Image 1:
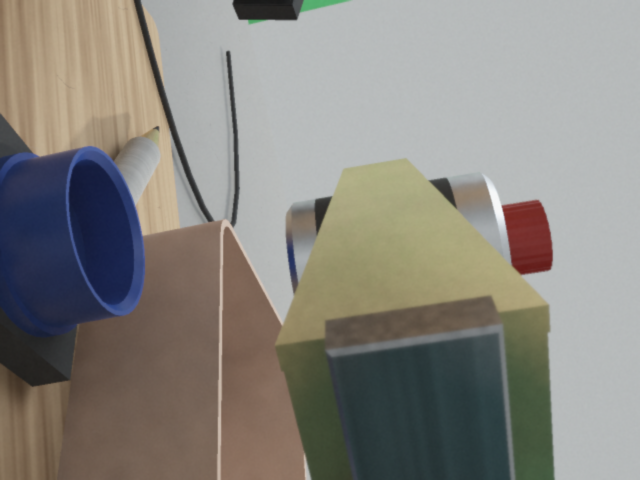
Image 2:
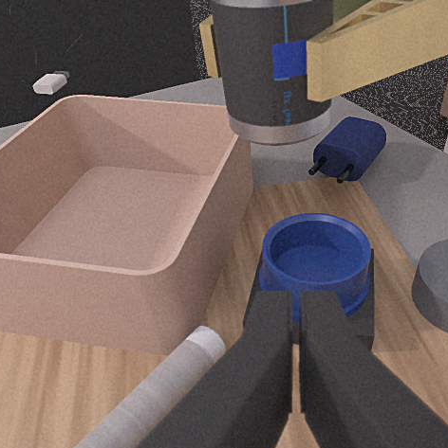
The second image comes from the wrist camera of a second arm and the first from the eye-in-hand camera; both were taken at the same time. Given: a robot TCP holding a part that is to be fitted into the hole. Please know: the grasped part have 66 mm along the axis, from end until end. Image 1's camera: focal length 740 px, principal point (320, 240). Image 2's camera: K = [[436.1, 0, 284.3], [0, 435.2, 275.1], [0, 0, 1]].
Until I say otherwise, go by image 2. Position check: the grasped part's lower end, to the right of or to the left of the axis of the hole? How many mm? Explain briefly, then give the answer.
Leading end at (280, 123), hole at (316, 245)
Gap along the axis ≈ 47.7 mm
Pushed straight in, it lands at (280, 222)
Its miss has a component of 36.4 px to the left
Scale that way ≈ 2.25 px/mm
Offset = 36.4 / 2.25 = 16.2 mm
So: left, 16.2 mm
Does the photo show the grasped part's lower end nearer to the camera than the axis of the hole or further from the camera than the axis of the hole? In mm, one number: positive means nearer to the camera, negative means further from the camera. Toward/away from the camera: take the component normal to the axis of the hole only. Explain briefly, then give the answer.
Image 2: leading end at (280, 123), hole at (316, 245)
Image 1: leading end at (298, 273), hole at (109, 230)
Let g be the gap along the axis, d the offset away from image 2's camera, and s the offset to the right in image 2
s ≈ -16.2 mm
In image 2 it looks 45.3 mm out along the axis: 0.76 g + 0.65 d + 0.04 s = 45.3
In image 1 it looks 45.8 mm out along the axis: 0.92 g - 0.22 d - 0.33 s = 45.8
Solving: g = 47.6 mm, d = 15.1 mm
So: -15.1
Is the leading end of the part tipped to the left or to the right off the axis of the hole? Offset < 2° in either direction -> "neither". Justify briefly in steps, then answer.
Leading end at (280, 123)
30 mm back along its center line: (274, 36)
If it were straight, that would be at (280, 36)
The difference has a component of 5.5 px to the left
At about 3.02 px/mm, that's 5.5 / 3.02 = 1.8 mm
Its tail end leans asin(1.8 / 30) = 3° that way, so its leading end points to the right
So: right
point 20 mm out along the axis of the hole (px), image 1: (179, 216)
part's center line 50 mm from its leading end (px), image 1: (482, 244)
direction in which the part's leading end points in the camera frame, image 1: [-0.98, 0.16, 0.08]
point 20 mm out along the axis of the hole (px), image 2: (319, 207)
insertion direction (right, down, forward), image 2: [0.00, 0.71, 0.71]
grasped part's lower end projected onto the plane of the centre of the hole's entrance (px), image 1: (133, 304)
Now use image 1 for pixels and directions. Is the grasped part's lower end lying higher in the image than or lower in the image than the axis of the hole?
lower
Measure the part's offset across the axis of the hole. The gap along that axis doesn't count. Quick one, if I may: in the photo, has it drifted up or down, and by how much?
Down, 21.2 mm
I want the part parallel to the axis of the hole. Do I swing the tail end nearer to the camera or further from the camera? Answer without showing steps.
nearer
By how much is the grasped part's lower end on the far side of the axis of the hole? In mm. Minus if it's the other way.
+6.1
